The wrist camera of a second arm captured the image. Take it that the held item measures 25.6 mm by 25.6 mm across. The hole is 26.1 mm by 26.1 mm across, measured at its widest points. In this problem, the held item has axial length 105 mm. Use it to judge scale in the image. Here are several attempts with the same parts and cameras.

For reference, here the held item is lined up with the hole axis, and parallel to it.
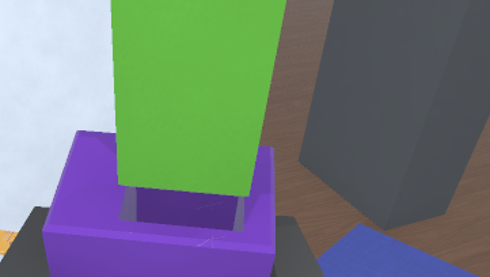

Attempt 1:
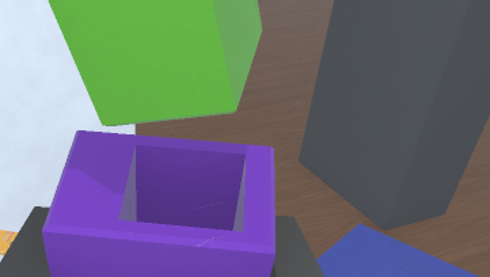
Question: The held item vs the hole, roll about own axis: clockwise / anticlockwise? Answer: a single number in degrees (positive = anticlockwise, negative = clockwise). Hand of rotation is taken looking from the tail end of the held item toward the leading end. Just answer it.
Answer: -10
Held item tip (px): (185, 82)
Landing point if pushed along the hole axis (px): (178, 181)

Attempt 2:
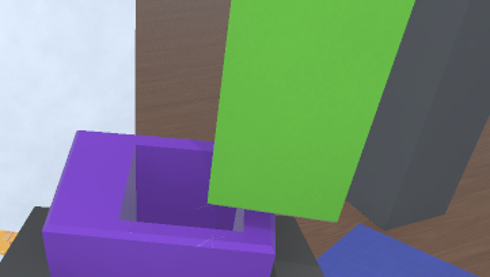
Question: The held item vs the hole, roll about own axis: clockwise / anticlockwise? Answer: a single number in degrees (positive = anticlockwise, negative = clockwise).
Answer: -5
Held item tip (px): (274, 178)
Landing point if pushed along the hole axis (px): (271, 193)

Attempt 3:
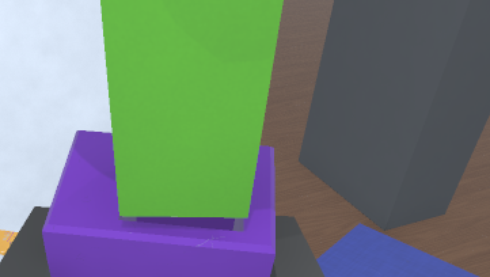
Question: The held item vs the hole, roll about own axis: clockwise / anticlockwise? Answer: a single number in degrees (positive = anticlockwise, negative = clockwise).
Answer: 5
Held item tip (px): (183, 178)
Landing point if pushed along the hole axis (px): (182, 191)

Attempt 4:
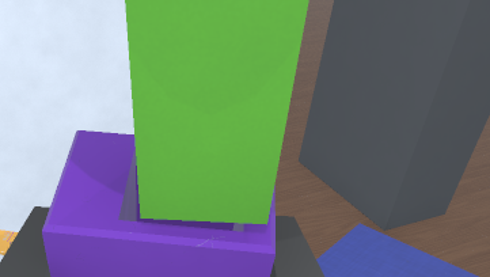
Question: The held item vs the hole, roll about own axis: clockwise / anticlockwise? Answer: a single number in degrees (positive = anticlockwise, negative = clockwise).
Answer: 1
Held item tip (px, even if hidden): (205, 182)
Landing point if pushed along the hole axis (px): (205, 190)

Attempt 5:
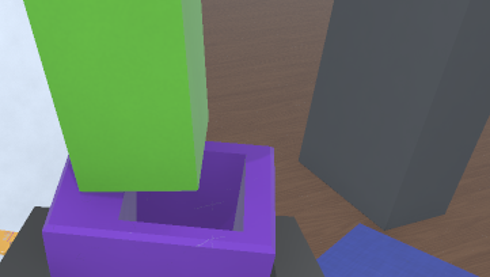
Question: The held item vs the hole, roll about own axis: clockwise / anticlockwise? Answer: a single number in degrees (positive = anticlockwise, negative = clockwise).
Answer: -1
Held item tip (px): (147, 157)
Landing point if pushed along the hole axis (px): (147, 165)
